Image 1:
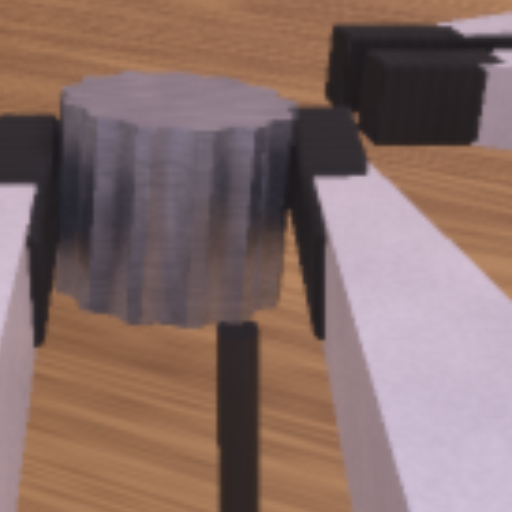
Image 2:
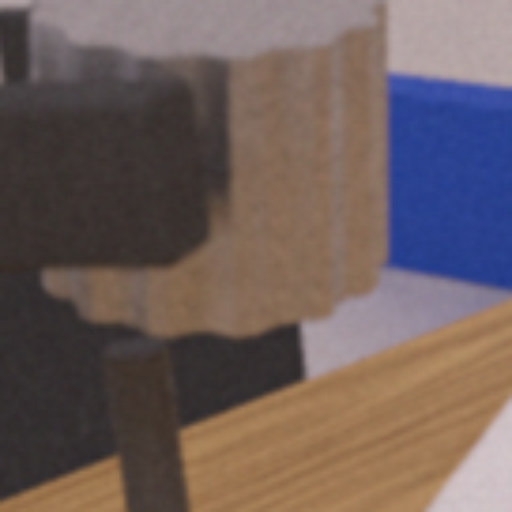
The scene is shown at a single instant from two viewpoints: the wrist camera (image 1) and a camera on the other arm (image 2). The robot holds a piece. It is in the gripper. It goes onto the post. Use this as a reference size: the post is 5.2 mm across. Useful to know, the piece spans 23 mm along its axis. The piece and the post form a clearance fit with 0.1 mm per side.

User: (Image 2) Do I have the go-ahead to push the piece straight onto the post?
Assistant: No. Swing the piece's upper end 5° left and 8° farther from the camera, pivoting on its bottom. Shift the piece 7.5 mm left and 5.7 mm closer to the camera. Then slide it straight on.
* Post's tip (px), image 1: [237, 328]
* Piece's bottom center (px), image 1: [166, 281]
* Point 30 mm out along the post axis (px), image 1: [235, 101]
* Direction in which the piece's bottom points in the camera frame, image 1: [-0.06, 0.97, 0.22]
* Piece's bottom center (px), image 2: [217, 264]
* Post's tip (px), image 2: [135, 346]
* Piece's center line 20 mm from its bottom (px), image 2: [211, 39]
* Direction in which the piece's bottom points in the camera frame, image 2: [-0.05, 0.93, 0.36]
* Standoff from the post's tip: 4.3 mm
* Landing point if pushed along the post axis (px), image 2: [223, 313]
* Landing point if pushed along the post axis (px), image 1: [167, 312]
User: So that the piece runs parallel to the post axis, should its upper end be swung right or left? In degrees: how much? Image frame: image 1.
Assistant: Left, 5°
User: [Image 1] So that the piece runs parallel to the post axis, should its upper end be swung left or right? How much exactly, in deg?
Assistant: Left, 5°
